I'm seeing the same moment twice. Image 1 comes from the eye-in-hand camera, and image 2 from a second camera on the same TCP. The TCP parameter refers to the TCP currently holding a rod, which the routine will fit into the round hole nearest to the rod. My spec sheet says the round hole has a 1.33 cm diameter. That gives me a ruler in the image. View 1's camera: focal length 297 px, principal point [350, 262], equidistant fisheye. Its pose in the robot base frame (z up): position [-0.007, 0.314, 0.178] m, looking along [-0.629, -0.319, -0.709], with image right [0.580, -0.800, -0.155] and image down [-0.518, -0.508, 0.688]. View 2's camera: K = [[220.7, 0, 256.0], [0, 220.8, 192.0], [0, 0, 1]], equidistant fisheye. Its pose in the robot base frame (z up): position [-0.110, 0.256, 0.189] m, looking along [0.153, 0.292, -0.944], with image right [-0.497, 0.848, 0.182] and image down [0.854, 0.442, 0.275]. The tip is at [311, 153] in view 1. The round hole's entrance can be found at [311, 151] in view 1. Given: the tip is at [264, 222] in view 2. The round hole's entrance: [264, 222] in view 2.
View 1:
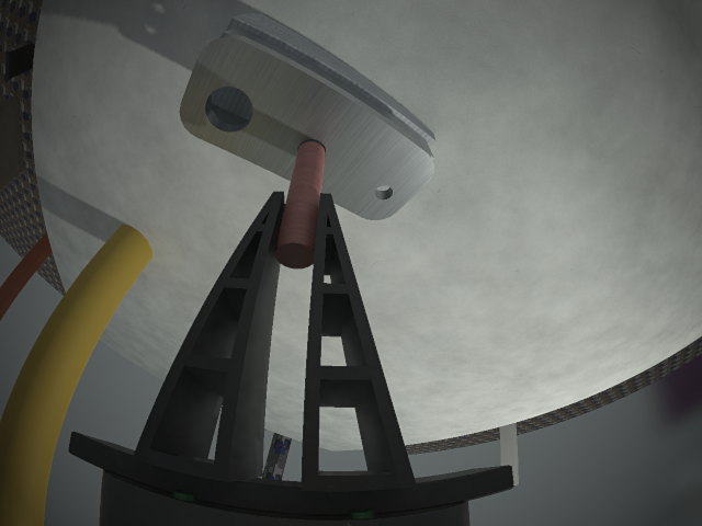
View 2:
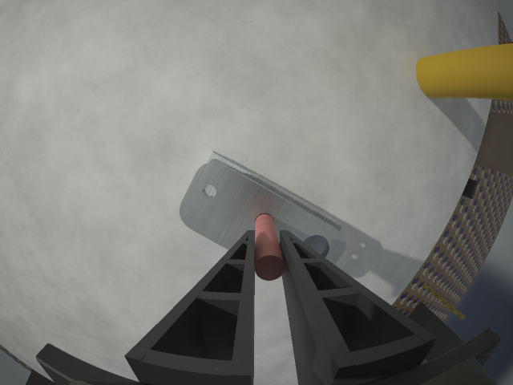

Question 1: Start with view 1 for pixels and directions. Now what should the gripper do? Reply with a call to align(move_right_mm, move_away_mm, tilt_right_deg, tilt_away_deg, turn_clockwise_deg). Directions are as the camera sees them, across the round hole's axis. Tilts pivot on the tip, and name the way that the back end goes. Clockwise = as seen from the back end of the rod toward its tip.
align(0.0, -0.1, 0, 0, 0)
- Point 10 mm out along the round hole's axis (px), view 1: [309, 162]
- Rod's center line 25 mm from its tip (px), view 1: [306, 184]
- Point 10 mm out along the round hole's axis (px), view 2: [265, 227]
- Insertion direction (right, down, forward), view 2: [0.00, -0.18, 0.98]
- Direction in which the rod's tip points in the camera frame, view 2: [0.00, -0.18, 0.98]
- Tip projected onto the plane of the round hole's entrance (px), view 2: [264, 222]
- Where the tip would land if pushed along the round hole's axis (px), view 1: [311, 151]
